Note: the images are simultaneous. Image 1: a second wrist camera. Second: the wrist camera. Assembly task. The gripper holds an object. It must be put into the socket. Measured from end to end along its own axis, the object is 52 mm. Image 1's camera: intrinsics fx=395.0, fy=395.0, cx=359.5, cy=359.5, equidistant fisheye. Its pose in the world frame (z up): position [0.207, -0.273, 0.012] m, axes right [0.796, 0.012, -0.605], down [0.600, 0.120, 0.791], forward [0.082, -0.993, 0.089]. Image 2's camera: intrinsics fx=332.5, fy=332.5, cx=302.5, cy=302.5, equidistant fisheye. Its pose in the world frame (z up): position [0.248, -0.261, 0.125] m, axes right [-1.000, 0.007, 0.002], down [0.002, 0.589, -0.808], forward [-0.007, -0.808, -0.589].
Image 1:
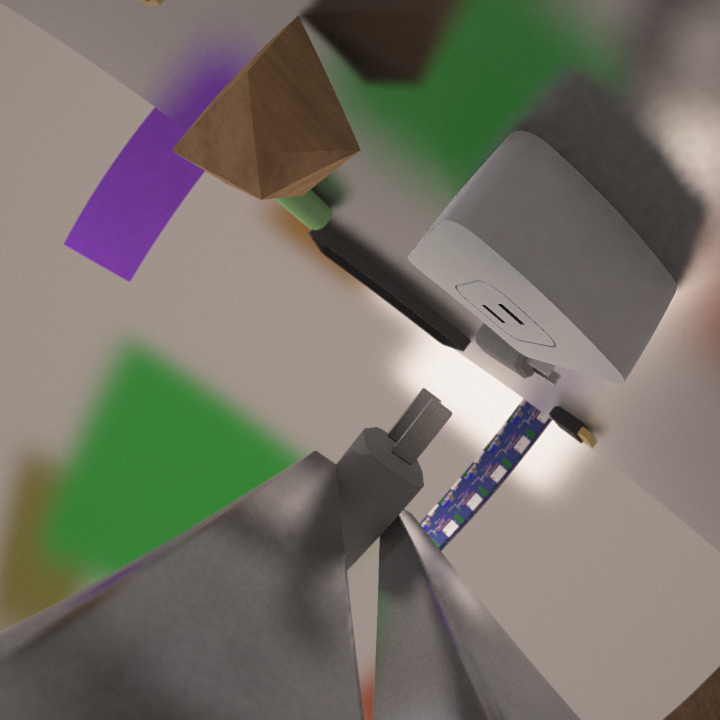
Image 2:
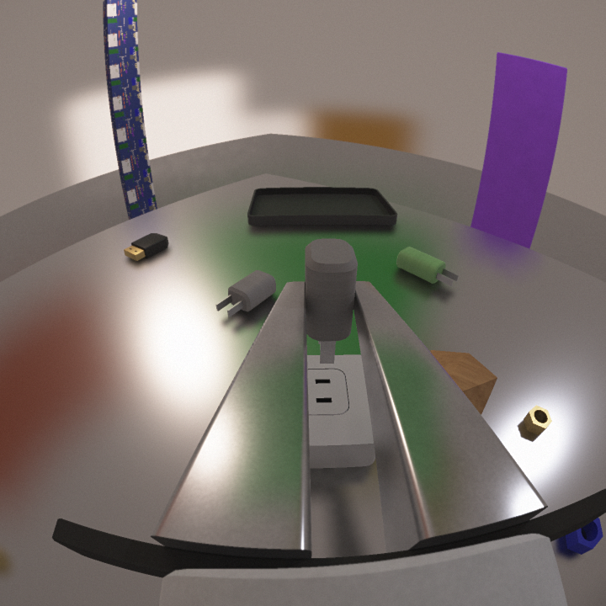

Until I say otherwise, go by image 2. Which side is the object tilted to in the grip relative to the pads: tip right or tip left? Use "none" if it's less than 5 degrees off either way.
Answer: none
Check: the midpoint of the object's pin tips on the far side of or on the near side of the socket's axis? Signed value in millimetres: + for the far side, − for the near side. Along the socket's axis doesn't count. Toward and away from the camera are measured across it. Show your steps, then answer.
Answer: Image 2: tip at (326, 352), socket at (323, 390)
Image 1: tip at (437, 399), socket at (502, 314)
Let g be the gap along the axis, d the offset away from image 2's camera, and s the offset to the right in image 2
s ≈ 0.0 mm
In image 2 it looks 17.4 mm out along the axis: 0.63 g + 0.78 d = 17.4
In image 1 it looks 26.8 mm out along the axis: 0.98 g + 0.2 d - 0.09 s = 26.8
Solving: g = 27.3 mm, d = 0.3 mm
So: 0.3
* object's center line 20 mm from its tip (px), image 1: (389, 459)
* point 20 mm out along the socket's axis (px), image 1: (455, 376)
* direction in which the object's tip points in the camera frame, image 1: [0.60, -0.80, -0.09]
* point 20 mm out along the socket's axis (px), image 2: (325, 364)
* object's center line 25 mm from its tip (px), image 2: (328, 309)
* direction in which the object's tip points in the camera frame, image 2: [0.01, 0.81, 0.59]
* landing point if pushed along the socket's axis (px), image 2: (323, 390)
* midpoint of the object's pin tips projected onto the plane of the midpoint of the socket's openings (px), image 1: (501, 314)
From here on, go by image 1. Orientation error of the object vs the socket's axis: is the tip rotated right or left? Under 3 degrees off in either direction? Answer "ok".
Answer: ok
